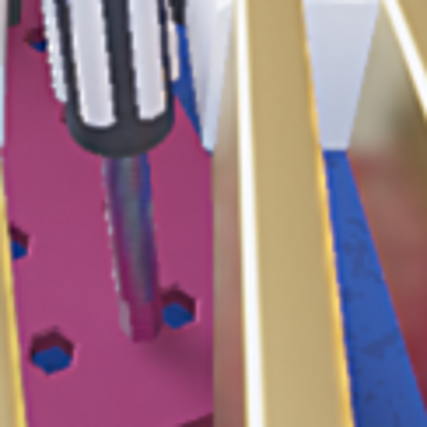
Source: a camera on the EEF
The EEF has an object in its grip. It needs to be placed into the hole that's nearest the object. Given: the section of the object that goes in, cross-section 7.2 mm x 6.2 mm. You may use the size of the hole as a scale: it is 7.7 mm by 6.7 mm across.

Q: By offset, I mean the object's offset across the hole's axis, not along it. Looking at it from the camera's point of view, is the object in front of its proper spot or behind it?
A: front

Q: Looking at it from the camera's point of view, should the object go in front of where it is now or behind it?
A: behind

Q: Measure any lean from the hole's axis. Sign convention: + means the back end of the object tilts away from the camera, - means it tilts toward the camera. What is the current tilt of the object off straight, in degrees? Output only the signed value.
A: +5

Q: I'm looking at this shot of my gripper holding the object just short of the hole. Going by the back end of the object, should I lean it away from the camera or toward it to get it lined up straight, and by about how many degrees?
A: Toward the camera, 5°

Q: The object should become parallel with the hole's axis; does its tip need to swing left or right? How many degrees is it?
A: Left, 7 degrees

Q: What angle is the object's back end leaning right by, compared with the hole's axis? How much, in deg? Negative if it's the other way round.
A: -7

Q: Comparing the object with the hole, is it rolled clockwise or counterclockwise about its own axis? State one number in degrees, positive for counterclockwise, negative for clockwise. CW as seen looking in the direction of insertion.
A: -20

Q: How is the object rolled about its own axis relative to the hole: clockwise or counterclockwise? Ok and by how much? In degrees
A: Clockwise, 20 degrees
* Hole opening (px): [176, 306]
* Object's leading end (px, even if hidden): [142, 326]
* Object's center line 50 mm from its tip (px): [118, 101]
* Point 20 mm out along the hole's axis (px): [184, 233]
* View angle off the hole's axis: 32 degrees
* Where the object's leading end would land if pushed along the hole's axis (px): [142, 328]
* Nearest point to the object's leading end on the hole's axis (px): [176, 304]
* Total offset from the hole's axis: 7.2 mm
